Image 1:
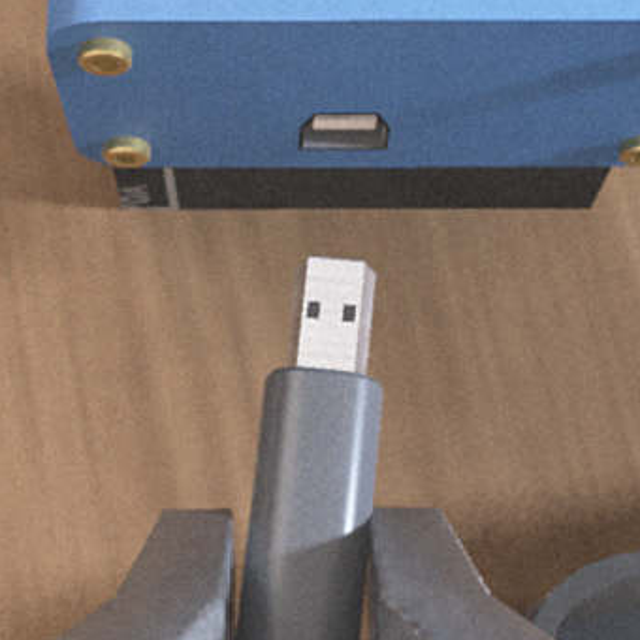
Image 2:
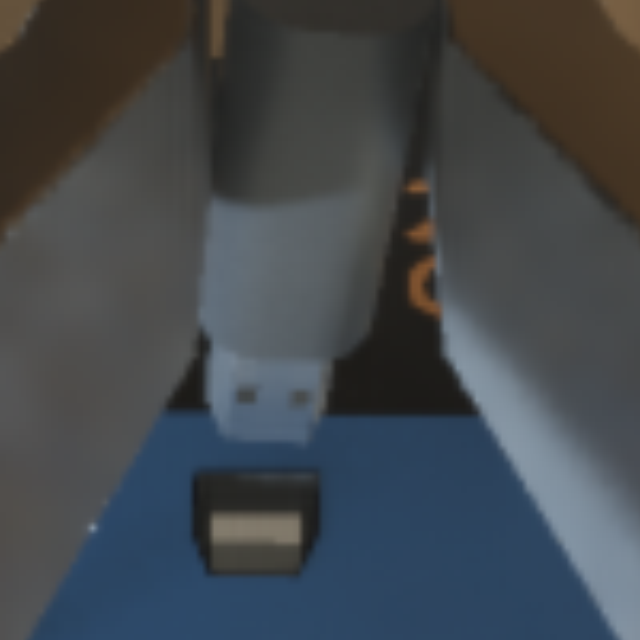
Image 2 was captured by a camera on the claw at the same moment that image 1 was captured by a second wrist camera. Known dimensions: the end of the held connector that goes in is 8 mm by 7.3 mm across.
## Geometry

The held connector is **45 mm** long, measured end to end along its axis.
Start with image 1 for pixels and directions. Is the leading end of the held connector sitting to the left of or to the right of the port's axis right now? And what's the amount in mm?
Left, 1.1 mm
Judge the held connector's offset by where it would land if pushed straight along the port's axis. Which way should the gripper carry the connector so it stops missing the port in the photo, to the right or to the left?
It should carry it to the right.
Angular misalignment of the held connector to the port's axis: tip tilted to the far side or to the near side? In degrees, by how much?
Far side, 1 degree
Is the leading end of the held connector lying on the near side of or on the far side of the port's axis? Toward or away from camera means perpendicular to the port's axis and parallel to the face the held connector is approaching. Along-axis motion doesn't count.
Far side
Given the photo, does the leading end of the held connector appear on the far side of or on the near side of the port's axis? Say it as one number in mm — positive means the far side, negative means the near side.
0.7
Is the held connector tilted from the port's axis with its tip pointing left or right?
Right
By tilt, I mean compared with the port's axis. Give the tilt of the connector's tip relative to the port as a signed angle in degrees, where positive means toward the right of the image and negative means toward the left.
+6°
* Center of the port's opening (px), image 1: [344, 131]
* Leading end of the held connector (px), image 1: [336, 270]
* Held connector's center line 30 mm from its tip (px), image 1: [306, 561]
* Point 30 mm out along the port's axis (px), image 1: [349, 411]
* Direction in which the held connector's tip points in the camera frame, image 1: [0.11, -0.96, 0.27]
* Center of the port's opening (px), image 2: [255, 522]
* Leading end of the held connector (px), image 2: [266, 396]
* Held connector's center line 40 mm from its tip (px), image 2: [329, 14]
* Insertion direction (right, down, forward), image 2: [0.01, 0.74, 0.67]
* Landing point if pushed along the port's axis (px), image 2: [270, 512]
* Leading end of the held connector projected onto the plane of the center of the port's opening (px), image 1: [334, 135]
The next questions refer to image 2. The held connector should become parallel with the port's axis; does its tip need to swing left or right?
Right
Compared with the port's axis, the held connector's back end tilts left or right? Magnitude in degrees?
Right, 6 degrees
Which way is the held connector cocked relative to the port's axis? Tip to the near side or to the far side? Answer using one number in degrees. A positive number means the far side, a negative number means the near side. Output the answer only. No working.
1
